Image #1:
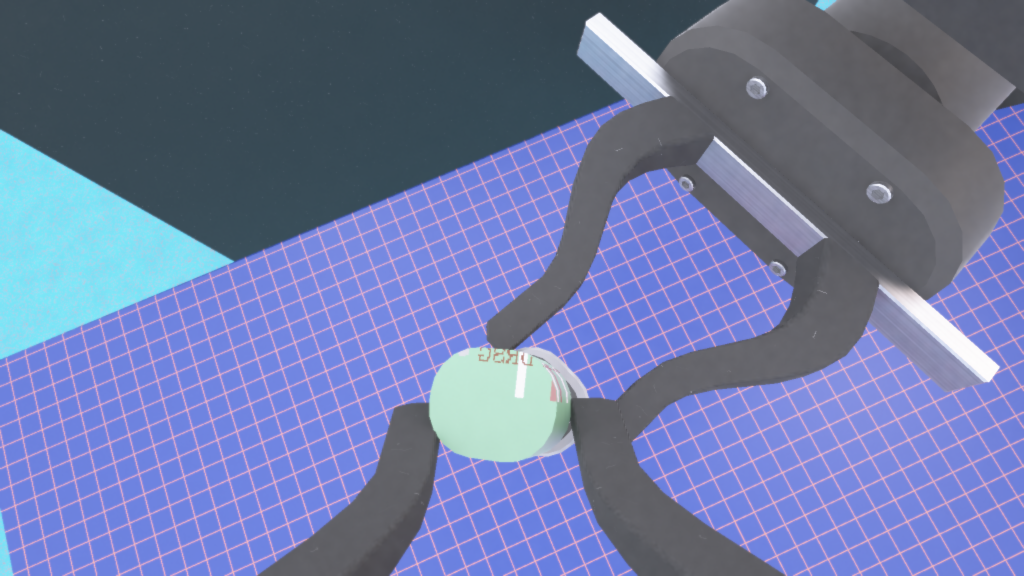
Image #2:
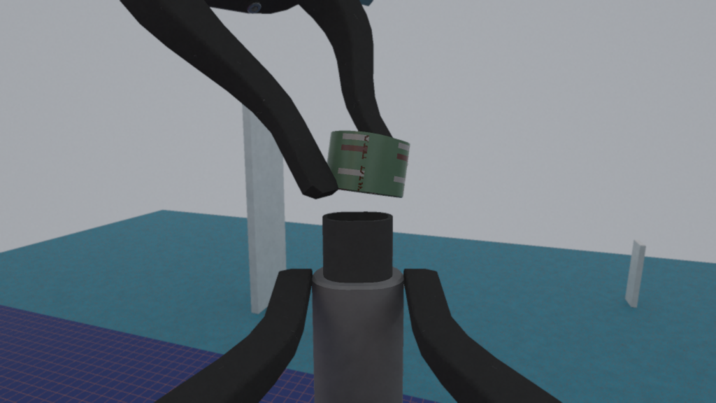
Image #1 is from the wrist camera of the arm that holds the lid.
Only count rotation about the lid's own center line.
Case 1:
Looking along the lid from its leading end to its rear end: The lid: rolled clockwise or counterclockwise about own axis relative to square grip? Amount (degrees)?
8.2° counterclockwise
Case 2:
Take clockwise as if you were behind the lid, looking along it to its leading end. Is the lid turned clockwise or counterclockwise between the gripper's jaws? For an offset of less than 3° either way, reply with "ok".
clockwise
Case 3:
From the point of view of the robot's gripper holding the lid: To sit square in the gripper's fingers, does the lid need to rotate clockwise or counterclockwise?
counterclockwise
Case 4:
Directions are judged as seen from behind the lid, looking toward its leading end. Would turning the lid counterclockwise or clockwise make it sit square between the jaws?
counterclockwise
